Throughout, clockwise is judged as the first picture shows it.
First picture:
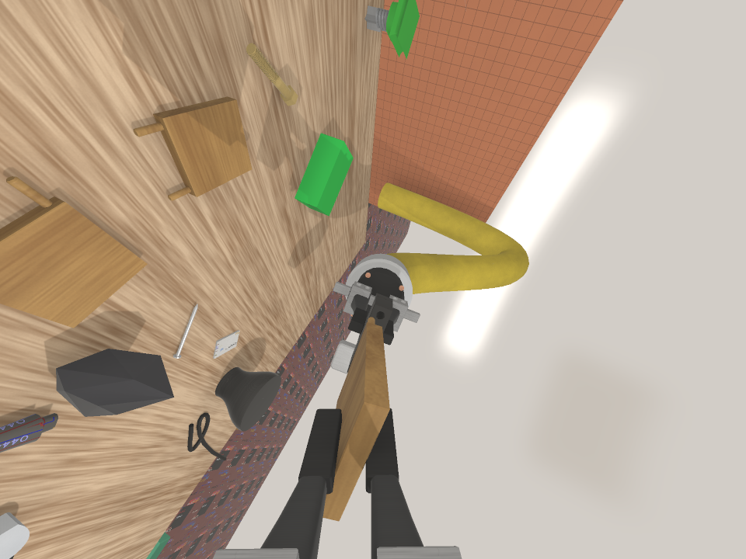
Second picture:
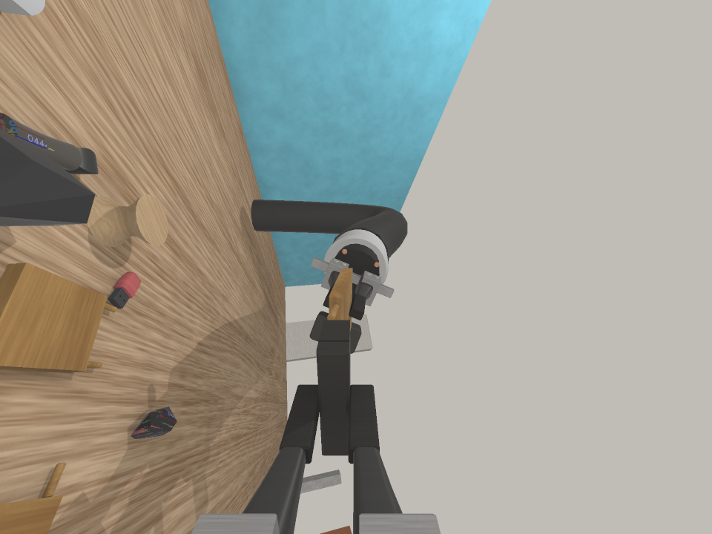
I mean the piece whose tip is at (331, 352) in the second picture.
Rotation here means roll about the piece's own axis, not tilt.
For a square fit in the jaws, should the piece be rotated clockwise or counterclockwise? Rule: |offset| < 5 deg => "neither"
Counterclockwise
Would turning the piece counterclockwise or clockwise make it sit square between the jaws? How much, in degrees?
20 deg counterclockwise
